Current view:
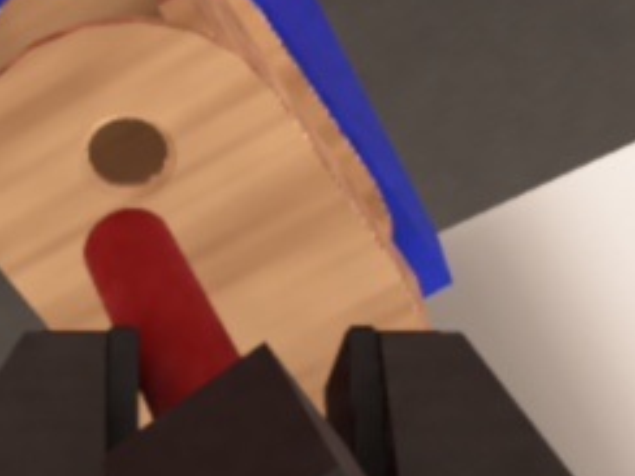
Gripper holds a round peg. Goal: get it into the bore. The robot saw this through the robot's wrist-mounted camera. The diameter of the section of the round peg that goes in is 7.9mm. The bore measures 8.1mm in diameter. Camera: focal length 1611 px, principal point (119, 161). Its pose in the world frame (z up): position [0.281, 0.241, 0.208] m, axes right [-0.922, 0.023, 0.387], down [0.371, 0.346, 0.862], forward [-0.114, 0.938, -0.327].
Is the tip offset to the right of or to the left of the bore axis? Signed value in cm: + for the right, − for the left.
0.00

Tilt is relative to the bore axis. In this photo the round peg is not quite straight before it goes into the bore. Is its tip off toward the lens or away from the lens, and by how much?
Away from the lens, 6°

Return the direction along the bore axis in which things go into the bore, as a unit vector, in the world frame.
[-0.28, 0.65, -0.71]

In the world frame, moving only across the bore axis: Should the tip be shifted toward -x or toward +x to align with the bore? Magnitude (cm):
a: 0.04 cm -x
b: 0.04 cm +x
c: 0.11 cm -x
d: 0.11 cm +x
d

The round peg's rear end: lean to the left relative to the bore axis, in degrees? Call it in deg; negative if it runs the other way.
-12

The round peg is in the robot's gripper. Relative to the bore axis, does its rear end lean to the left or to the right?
right

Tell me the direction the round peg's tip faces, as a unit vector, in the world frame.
[-0.05, 0.70, -0.72]

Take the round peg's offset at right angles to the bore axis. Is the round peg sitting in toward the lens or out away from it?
in

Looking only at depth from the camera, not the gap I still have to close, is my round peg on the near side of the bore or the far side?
It's on the near side.

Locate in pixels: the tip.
(128, 249)

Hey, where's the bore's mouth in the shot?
(127, 157)

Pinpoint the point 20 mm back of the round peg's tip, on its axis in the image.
(186, 367)

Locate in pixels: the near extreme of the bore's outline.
(127, 121)

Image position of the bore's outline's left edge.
(87, 157)

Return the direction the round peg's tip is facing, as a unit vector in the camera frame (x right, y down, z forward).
[-0.22, -0.40, 0.89]

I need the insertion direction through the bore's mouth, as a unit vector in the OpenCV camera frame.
[0.00, -0.49, 0.87]

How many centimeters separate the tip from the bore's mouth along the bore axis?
2.41 cm

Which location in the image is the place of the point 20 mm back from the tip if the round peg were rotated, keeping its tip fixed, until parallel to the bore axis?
(129, 392)

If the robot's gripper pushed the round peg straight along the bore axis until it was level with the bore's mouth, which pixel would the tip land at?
(127, 117)
